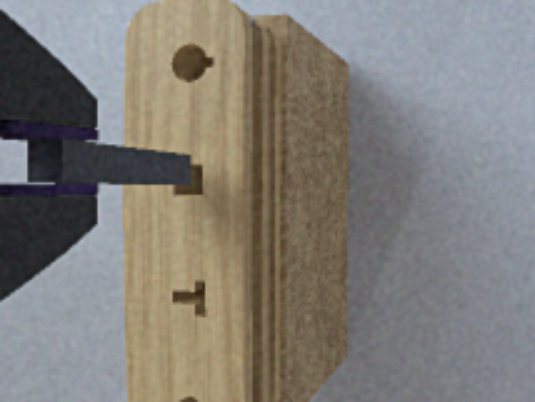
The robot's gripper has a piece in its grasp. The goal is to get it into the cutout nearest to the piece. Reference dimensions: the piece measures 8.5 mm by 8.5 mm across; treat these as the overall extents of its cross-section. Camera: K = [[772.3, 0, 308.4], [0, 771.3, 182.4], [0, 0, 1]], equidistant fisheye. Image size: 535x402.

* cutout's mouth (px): (188, 180)
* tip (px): (177, 170)
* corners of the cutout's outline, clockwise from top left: (174, 165), (202, 165), (202, 195), (174, 195)
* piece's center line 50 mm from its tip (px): (89, 163)
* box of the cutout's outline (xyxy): [174, 165, 202, 195]
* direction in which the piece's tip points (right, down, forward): [0.22, 0.01, 0.97]
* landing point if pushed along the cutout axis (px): (189, 170)
